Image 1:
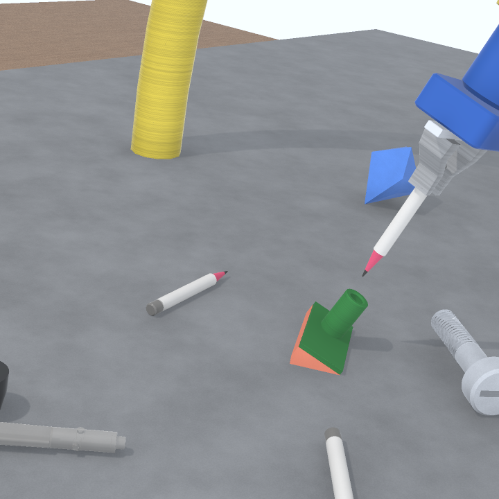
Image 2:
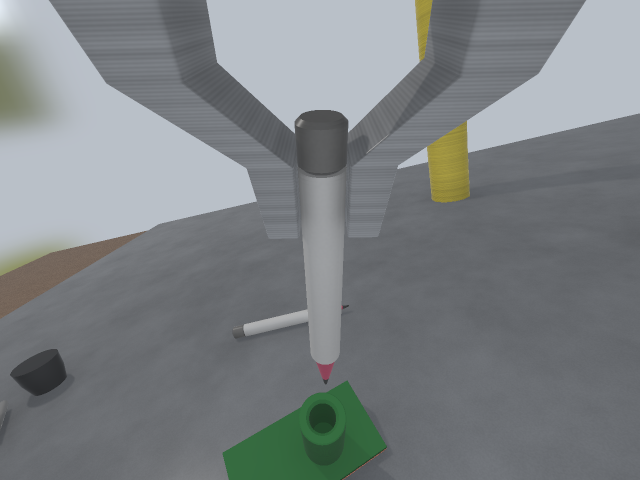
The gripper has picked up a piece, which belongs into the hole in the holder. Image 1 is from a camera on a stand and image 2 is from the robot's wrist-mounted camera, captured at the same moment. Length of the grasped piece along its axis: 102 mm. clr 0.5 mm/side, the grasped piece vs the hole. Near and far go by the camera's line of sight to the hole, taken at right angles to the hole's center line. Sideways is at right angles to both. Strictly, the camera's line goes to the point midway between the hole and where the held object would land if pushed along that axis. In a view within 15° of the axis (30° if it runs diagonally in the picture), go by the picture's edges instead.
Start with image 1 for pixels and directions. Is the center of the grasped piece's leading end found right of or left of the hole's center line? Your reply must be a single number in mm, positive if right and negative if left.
-6.7
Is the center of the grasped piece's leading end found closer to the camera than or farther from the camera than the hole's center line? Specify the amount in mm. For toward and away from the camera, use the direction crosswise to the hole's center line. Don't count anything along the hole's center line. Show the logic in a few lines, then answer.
Image 1: leading end at [362, 276], hole at [357, 297]
Image 2: leading end at [325, 383], hole at [322, 416]
Let g be the gap along the axis, d the offset away from image 1's camera, and s the offset to the right in image 1
s ≈ -6.7 mm
In image 1 it looks 14.6 mm out along the axis: 0.92 g + 0.39 d = 14.6
In image 2 it looks 2.0 mm across the axis (right is positive): 0.97 d + 0.26 s = 2.0
Solving: g = 14.2 mm, d = 3.9 mm
=> farther, 3.9 mm
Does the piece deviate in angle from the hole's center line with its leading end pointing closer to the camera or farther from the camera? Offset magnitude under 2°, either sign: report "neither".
neither
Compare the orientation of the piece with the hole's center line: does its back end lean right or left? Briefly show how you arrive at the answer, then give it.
Leading end at [362, 276]
50 mm back along its center line: [400, 222]
If it were straight, that would be at [403, 225]
The difference has a component of 4.5 px left
At about 1.42 px/mm, that's 4.5 / 1.42 = 3.2 mm
Its back end leans asin(3.2 / 50) = 4° that way, so its leading end points right
=> left
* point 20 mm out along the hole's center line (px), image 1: [373, 277]
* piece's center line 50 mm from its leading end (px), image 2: [324, 299]
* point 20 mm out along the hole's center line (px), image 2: [321, 397]
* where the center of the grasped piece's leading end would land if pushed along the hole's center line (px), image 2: [326, 397]
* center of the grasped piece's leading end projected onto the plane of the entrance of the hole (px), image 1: [351, 290]
